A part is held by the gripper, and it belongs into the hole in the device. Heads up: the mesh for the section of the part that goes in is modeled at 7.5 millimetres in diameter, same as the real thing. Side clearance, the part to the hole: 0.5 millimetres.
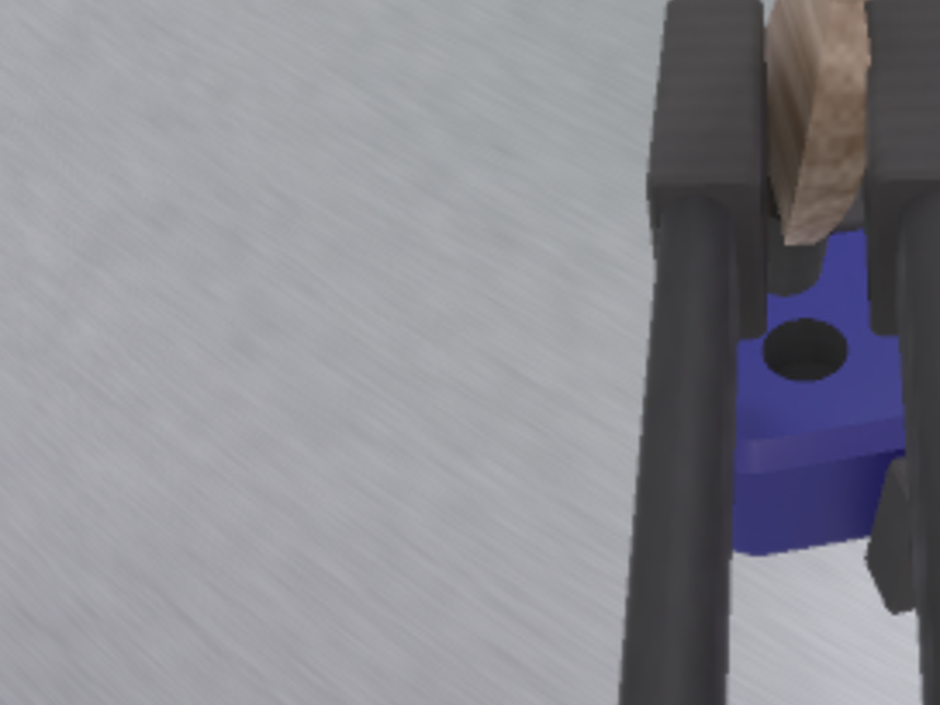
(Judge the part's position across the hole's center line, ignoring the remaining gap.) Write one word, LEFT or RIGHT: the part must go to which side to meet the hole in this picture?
RIGHT
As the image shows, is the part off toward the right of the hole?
No
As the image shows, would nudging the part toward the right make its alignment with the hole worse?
No
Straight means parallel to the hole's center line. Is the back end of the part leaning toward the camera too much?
Yes
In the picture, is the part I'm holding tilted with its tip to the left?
Yes
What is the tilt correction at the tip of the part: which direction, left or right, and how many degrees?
Right, 9°
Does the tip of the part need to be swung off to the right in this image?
Yes.
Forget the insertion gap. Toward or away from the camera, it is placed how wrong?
Too much toward the camera
